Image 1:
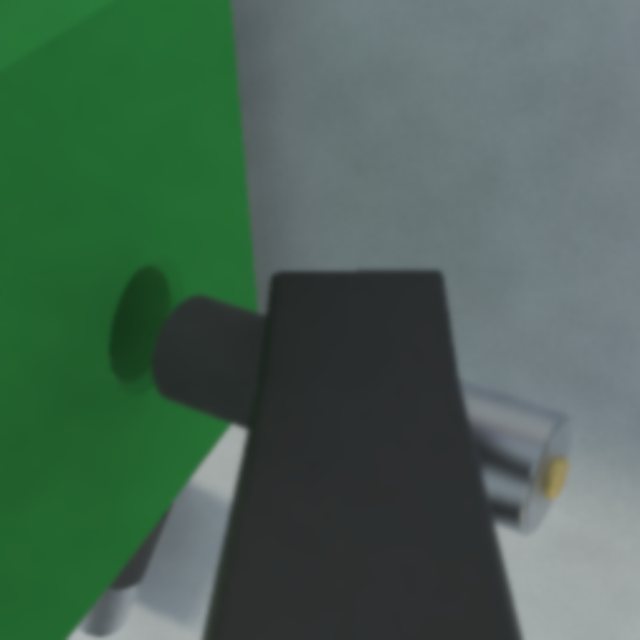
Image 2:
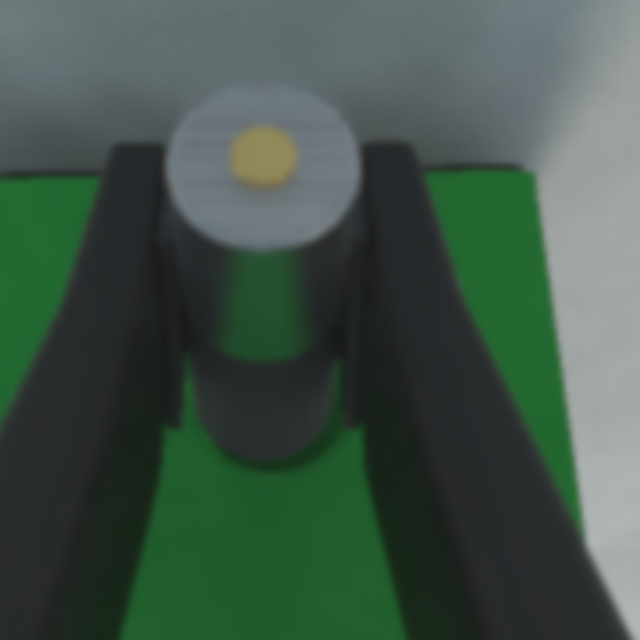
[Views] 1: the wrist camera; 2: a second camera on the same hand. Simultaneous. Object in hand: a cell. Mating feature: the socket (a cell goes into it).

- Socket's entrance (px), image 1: x=149, y=326
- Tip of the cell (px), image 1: x=184, y=347
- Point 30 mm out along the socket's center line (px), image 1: x=355, y=377
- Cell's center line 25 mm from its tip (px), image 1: x=353, y=406
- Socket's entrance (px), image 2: x=272, y=399
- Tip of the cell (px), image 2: x=262, y=395
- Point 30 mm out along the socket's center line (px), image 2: x=274, y=249
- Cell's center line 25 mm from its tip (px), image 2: x=262, y=297
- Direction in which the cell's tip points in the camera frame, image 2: [0.00, 0.43, 0.90]
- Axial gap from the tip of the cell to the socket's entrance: 8 mm
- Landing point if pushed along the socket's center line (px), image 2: x=262, y=428
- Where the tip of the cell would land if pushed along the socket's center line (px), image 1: x=134, y=334

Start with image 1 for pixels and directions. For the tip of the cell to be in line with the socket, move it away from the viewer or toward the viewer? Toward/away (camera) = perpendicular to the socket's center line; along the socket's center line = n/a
Away

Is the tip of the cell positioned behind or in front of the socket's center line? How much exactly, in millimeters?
In front, 3 mm

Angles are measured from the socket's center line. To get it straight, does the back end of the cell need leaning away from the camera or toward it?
Away from the camera

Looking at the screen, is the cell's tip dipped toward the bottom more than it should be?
No

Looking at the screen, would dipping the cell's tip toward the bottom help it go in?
Yes
